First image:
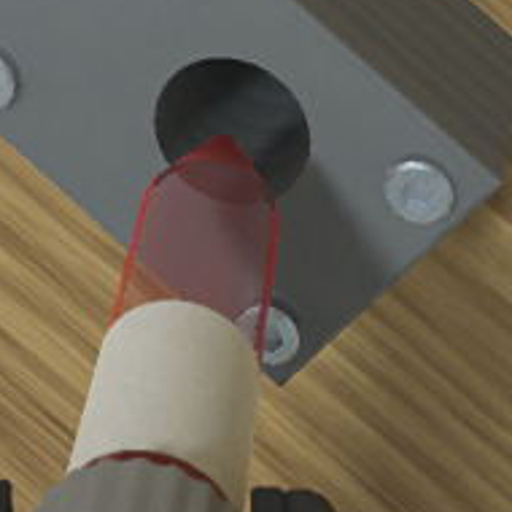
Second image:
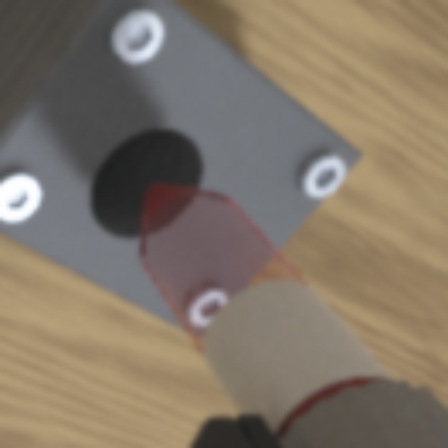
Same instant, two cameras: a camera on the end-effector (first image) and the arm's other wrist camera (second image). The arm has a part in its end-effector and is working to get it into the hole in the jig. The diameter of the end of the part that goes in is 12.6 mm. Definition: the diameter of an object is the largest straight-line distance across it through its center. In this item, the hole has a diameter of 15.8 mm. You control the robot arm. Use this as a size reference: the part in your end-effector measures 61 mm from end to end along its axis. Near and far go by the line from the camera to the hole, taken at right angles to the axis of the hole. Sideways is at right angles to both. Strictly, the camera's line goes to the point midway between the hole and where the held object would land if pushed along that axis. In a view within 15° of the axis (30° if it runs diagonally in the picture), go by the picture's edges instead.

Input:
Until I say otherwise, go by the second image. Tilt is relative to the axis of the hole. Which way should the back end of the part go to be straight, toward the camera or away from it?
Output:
Away from the camera, by 6°.
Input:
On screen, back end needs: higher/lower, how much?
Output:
Higher, 5°
